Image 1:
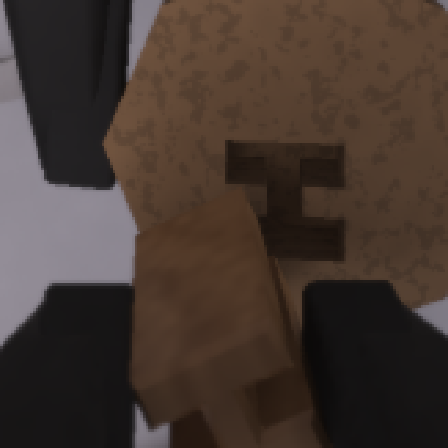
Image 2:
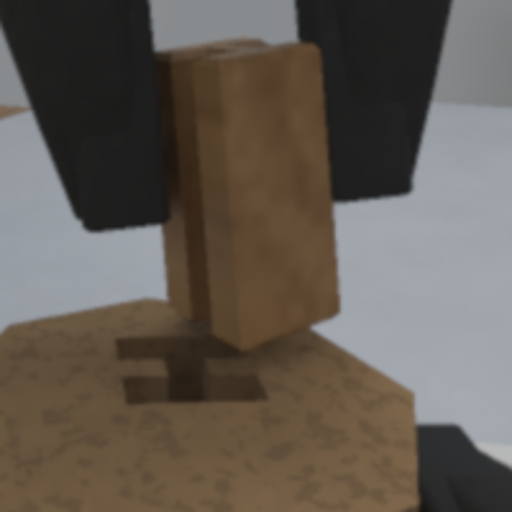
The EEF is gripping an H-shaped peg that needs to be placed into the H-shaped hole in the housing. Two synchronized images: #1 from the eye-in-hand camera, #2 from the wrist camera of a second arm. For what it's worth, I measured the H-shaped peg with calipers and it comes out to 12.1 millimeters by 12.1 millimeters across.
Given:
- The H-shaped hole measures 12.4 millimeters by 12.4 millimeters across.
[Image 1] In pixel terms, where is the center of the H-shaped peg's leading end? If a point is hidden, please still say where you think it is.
(212, 260)
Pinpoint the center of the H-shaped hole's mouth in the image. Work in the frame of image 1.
(284, 201)
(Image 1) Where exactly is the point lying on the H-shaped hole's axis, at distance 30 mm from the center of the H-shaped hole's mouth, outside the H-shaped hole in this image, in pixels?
(297, 358)
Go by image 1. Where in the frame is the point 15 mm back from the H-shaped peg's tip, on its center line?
(222, 339)
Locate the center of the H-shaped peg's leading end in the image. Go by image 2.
(252, 316)
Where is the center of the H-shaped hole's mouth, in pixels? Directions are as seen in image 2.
(186, 366)
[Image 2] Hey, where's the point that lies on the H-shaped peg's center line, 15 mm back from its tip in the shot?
(241, 167)
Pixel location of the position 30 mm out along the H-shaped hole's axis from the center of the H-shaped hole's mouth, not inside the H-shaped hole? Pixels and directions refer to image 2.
(193, 44)
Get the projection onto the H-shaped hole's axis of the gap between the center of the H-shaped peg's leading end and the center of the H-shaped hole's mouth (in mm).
2.2
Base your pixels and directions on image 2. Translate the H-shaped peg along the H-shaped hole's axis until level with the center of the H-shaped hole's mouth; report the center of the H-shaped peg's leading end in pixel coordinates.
(251, 337)
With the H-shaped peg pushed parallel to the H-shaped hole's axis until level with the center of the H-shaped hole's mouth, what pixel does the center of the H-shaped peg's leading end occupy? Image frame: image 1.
(213, 250)
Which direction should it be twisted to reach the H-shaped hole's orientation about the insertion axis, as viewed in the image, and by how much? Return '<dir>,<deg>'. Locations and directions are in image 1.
clockwise,25
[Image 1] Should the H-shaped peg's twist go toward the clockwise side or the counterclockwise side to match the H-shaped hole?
clockwise
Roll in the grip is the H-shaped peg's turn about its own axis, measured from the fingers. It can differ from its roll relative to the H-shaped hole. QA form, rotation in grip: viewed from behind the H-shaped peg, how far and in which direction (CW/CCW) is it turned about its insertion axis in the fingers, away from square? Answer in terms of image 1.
25° CCW
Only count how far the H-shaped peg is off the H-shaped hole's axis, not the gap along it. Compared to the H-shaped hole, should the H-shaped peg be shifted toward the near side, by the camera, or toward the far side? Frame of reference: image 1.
Toward the near side, 5.7 mm.
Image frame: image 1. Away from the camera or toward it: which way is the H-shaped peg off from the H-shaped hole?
away
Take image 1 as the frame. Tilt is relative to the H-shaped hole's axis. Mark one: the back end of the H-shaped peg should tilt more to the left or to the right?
left
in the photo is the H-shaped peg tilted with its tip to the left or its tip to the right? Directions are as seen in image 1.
left
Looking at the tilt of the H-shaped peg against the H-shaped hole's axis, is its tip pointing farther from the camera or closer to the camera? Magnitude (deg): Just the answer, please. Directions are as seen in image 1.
1° closer
